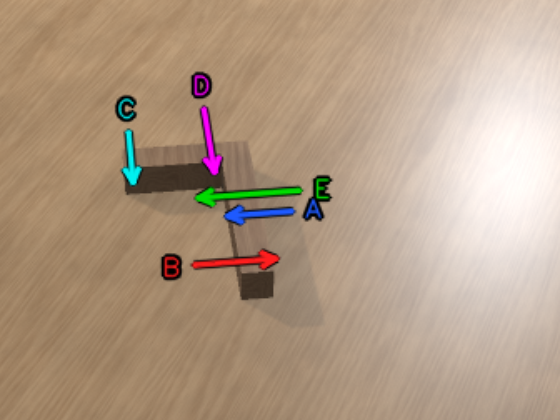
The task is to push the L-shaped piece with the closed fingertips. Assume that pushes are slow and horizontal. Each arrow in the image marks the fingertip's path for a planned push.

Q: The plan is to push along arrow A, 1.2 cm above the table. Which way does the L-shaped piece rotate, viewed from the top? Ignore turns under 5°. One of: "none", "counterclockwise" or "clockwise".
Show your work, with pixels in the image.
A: The push goes from (291, 211) to (227, 216).
In the image, it goes mostly left.
The center of mass is at (219, 199).
The push's line passes below the center of mass.
Pushing left, below the center of mass, turns it clockwise.
Answer: clockwise
